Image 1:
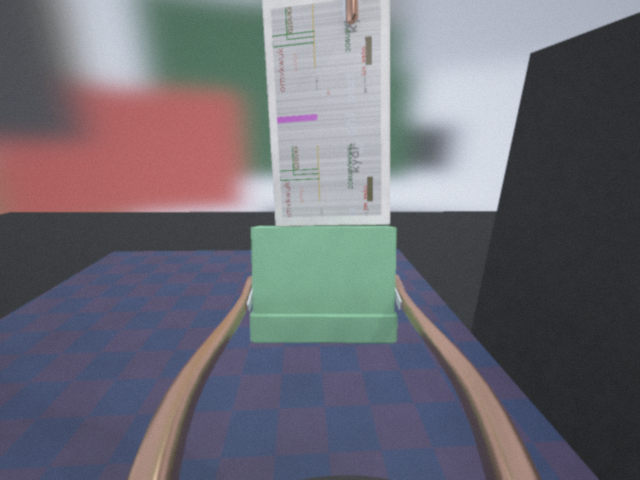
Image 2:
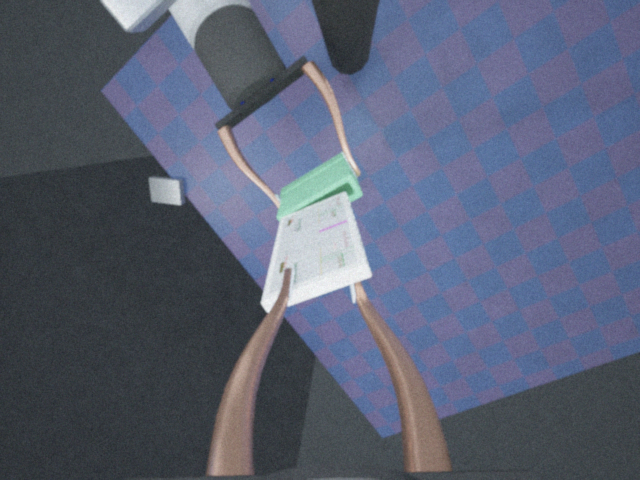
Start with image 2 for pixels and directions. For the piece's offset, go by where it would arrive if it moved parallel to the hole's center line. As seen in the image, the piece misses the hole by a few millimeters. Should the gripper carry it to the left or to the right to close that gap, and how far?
To the right, 4.0 mm
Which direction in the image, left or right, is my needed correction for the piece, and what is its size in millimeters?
Right, 4.0 mm
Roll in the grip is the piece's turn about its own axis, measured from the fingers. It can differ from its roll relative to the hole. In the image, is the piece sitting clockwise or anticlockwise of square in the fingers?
anticlockwise
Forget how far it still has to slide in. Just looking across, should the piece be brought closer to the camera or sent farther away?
closer
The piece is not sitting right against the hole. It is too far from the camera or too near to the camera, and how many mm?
Too far from the camera, by 2.2 mm.
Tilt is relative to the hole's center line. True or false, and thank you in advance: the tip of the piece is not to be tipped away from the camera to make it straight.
True
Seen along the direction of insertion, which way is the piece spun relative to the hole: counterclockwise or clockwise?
It's spun clockwise.
